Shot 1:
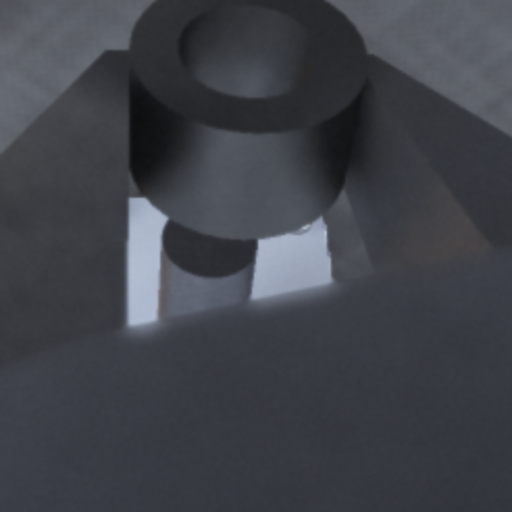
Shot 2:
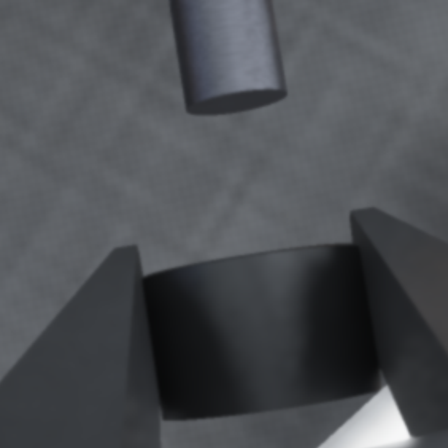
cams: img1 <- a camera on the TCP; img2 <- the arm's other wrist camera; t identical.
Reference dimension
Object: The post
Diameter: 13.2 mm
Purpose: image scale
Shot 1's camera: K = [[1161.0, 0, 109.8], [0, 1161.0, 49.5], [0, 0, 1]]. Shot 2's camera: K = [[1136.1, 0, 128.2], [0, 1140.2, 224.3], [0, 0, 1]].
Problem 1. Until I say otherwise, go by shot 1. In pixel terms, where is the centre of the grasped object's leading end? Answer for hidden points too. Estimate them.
(236, 156)
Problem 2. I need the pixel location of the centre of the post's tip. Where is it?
(209, 239)
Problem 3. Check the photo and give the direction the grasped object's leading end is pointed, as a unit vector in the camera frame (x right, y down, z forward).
[-0.01, 0.75, 0.66]
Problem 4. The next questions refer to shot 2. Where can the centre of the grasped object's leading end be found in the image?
(248, 261)
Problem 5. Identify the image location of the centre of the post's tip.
(236, 102)
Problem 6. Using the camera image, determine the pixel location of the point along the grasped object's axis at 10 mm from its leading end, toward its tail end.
(261, 343)
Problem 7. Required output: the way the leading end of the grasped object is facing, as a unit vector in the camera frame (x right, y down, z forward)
[-0.15, -0.98, 0.11]
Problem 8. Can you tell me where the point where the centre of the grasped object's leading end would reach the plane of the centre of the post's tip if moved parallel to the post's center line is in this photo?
(222, 98)
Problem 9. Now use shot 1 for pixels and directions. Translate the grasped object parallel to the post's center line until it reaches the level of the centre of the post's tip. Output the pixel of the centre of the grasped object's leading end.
(224, 262)
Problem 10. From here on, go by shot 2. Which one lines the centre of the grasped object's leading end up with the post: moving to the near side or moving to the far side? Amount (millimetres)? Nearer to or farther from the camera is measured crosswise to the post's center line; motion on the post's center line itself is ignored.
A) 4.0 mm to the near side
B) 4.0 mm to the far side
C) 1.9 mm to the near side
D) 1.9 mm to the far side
B
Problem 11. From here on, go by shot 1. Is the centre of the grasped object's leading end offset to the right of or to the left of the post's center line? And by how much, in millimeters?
2.3 mm right
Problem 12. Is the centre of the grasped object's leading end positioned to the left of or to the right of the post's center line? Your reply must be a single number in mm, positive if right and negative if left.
2.3
